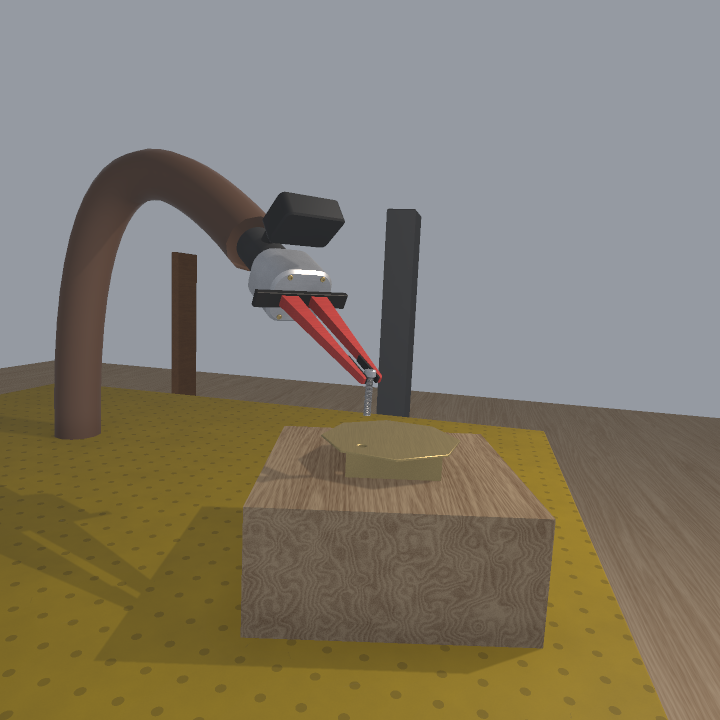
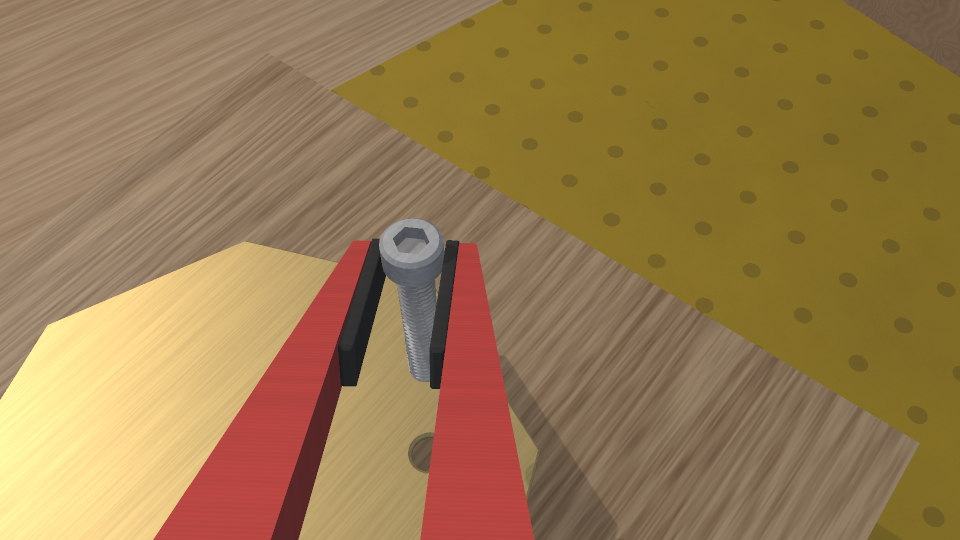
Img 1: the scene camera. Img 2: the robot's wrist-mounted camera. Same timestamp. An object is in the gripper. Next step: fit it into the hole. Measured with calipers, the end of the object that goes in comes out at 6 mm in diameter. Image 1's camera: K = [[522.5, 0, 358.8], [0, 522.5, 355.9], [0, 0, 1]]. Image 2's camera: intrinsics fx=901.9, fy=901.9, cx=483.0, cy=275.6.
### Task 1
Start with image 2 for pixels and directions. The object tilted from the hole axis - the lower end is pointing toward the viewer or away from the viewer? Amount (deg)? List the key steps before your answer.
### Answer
If it were straight, the object would be seen about 28° from end-on
It's seen about 31° from end-on
Its tail end leans 31 - 28 = 3° away from the viewer, so its lower end points toward the viewer
=> Toward, 3°
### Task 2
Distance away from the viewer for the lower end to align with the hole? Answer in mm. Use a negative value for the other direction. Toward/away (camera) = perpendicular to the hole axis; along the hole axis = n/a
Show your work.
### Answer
Image 2: lower end at (425, 368), hole at (430, 452)
Image 1: lower end at (366, 415), hole at (361, 445)
Let g be the gap along the axis, d the offset away from image 2's camera, and s the offset to the right in image 2
s ≈ 1.2 mm
In image 2 it looks 14.5 mm out along the axis: 0.39 g + 0.92 d - 0.01 s = 14.5
In image 1 it looks 23.6 mm out along the axis: 0.96 g - 0.19 d - 0.22 s = 23.6
Solving: g = 25.8 mm, d = 4.8 mm
=> -4.8
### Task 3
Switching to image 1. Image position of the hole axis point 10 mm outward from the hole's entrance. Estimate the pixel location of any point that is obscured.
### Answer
(362, 433)
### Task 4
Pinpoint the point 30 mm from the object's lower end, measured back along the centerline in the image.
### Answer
(369, 377)
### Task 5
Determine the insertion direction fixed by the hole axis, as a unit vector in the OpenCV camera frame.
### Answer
[-0.05, 0.99, 0.13]
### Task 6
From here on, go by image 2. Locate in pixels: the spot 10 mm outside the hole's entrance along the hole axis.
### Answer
(427, 431)
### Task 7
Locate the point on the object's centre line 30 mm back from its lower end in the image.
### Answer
(414, 266)
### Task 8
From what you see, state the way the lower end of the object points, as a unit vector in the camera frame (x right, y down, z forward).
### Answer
[0.01, 0.59, 0.81]
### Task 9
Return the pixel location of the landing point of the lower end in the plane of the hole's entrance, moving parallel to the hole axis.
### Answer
(433, 429)
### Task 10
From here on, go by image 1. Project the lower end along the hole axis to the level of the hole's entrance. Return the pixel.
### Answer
(365, 447)
